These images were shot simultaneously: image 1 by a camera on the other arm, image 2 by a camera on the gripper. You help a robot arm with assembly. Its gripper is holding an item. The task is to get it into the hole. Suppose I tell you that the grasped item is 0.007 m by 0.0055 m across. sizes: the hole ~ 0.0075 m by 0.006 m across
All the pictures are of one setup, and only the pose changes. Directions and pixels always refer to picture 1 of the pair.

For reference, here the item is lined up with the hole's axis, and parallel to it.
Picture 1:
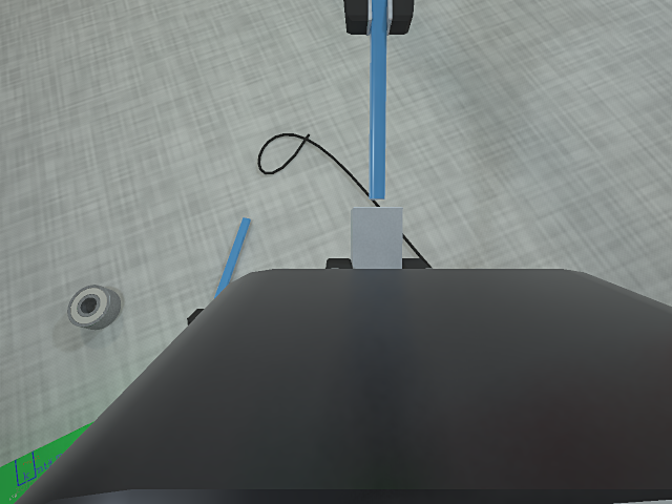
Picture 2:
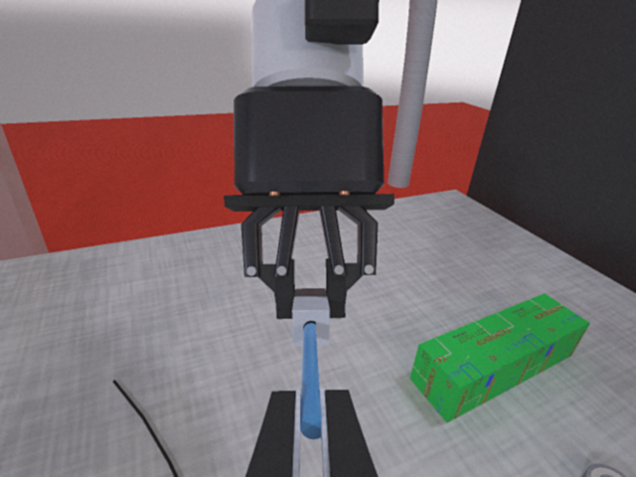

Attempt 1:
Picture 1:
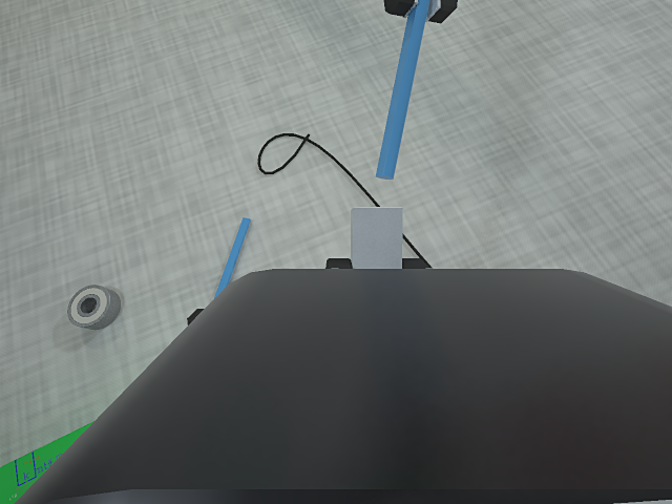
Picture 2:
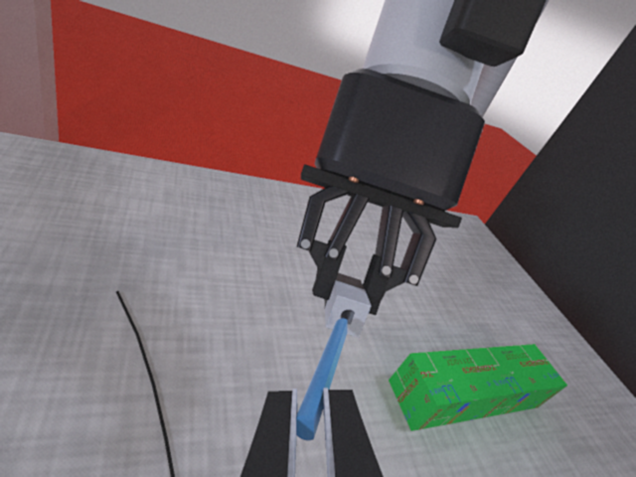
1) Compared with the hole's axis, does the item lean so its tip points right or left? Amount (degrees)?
Left, 11 deg
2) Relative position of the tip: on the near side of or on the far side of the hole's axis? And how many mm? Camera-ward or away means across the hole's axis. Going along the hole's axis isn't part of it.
Far side, 1 mm
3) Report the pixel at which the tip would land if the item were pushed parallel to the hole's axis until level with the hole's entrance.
(383, 208)
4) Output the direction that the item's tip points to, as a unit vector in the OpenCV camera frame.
[-0.19, 0.98, 0.05]

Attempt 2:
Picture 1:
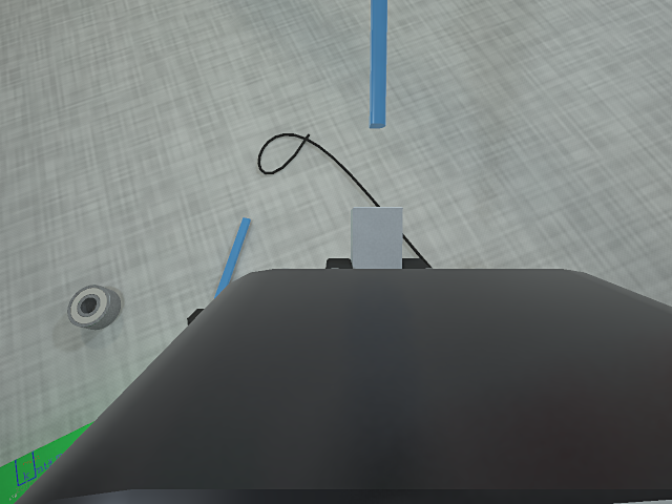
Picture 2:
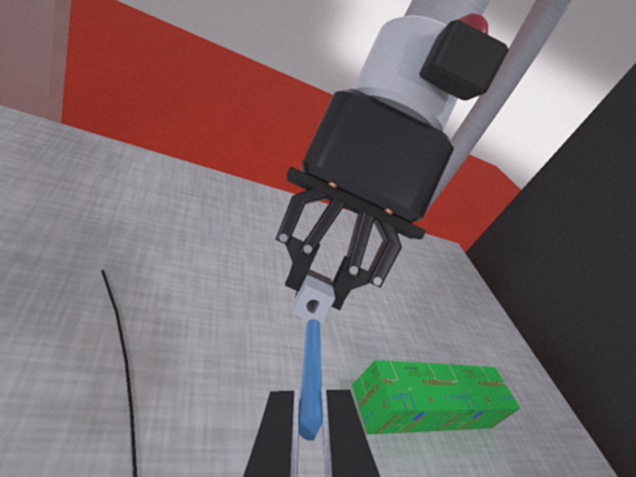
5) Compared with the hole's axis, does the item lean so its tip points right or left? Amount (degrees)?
0 deg
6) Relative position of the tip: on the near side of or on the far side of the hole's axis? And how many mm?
0 mm
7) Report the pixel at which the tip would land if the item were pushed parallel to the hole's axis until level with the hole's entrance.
(374, 207)
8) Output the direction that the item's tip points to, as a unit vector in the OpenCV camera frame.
[-0.01, 1.00, 0.08]

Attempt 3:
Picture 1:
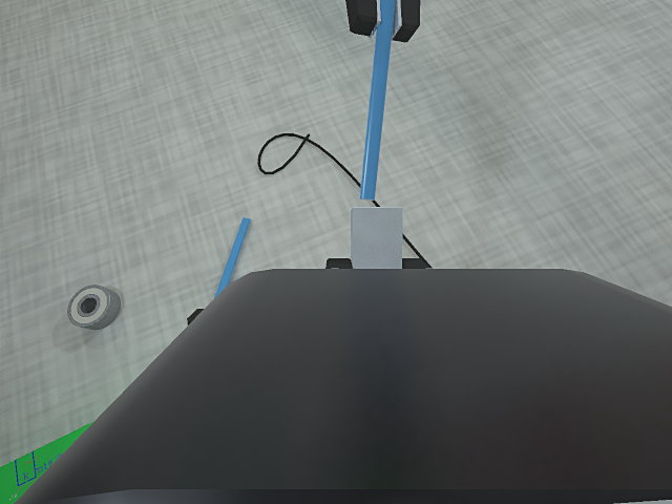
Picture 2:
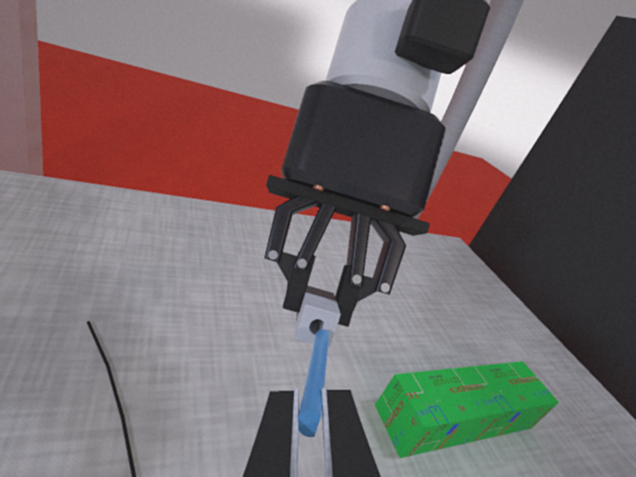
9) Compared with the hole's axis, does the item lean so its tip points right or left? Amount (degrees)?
Left, 5 deg
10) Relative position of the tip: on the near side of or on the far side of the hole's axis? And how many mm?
Far side, 2 mm
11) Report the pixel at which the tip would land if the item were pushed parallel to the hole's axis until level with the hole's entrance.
(365, 208)
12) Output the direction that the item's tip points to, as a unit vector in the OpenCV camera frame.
[-0.10, 0.99, 0.09]

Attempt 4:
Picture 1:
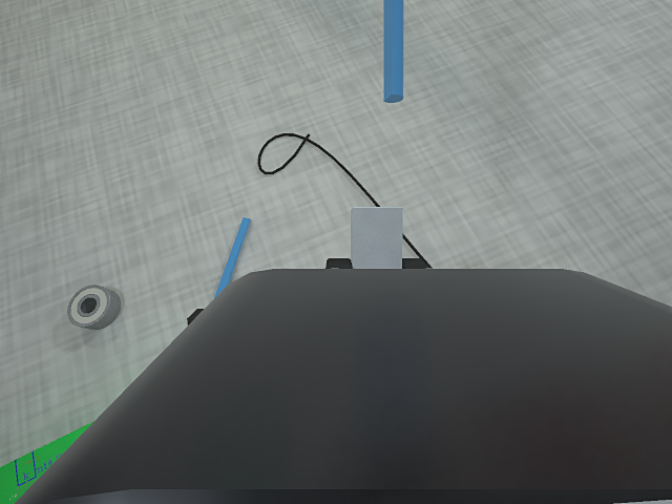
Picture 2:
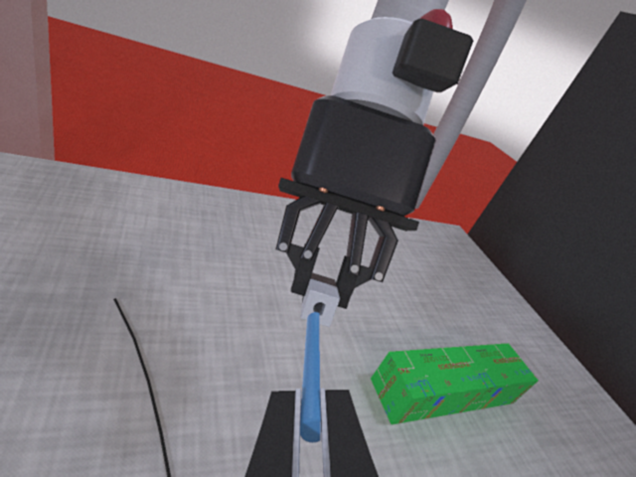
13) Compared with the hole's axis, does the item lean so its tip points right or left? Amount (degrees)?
0 deg
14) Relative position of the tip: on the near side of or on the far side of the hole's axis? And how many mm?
Near side, 5 mm
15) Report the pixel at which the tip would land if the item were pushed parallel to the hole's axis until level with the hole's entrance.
(391, 207)
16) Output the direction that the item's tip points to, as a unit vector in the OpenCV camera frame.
[0.00, 1.00, 0.03]
